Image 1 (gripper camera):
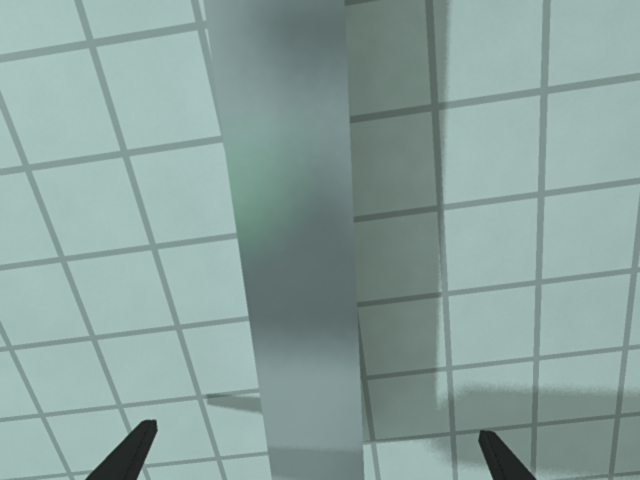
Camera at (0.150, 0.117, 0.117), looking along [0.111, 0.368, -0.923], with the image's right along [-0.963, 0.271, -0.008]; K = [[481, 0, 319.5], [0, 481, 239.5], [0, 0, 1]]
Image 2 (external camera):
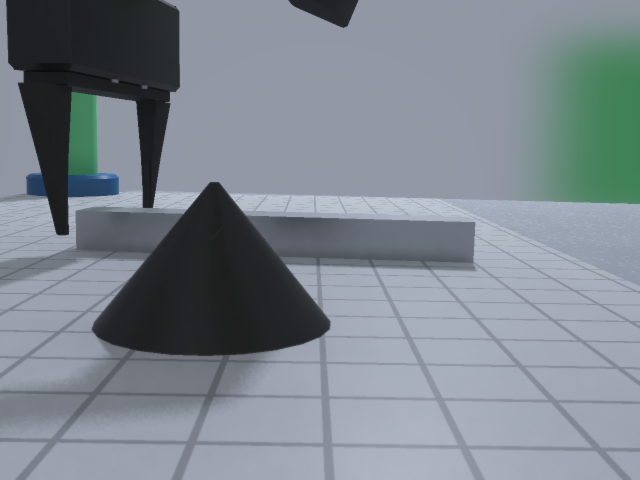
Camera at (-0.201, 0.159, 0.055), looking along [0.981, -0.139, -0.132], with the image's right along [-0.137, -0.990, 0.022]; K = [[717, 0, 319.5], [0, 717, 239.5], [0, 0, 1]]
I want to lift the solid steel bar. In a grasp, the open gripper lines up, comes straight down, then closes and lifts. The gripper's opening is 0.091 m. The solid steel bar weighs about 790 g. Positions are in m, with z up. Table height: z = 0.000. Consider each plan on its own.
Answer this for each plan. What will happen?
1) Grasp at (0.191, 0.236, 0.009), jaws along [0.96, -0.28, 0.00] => The fingers miss it, and close on air.
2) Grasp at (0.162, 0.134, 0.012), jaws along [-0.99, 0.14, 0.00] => It's held firmly, and lifts cleanly.
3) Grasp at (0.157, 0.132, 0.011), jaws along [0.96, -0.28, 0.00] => It's held firmly, and lifts cleanly.
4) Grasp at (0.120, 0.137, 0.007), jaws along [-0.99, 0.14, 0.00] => A finger hits the solid steel bar on the way in.
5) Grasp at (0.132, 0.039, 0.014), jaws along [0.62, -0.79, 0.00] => It slips out as the fingers close.
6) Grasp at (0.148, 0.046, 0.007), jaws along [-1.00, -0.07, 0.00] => It swings in the fingers, since they grip too far from its center of mass.
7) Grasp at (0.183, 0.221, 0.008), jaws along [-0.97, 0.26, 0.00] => It swings in the fingers, since they grip too far from its center of mass.
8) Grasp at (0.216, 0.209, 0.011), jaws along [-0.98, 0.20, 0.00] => A finger hits the solid steel bar on the way in.
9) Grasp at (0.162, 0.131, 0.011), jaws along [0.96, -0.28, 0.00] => It's held firmly, and lifts cleanly.
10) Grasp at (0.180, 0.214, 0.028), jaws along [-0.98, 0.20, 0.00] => The fingers miss it, and close on air.
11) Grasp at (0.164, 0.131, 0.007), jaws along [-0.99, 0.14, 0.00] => It's held firmly, and lifts cleanly.
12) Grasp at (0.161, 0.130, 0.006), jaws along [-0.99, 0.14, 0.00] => It's held firmly, and lifts cleanly.
